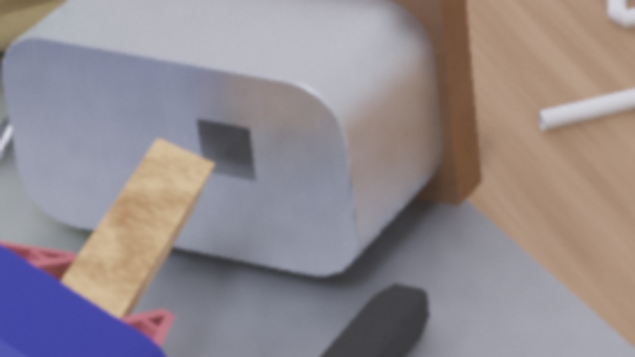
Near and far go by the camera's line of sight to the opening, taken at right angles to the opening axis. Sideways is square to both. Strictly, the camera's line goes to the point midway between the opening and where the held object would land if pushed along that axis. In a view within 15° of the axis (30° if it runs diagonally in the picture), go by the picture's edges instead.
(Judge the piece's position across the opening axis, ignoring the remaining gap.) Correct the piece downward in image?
Yes
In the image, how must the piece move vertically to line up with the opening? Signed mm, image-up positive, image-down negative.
-3 mm
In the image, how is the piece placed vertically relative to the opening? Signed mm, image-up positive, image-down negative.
+3 mm
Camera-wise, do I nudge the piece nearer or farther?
nearer
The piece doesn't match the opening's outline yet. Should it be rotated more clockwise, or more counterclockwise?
It should be rotated more counterclockwise.
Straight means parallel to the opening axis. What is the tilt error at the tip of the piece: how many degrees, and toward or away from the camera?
18° away from the camera
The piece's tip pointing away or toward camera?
away
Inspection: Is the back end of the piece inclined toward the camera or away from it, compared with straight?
The back end is inclined 18° toward the camera.
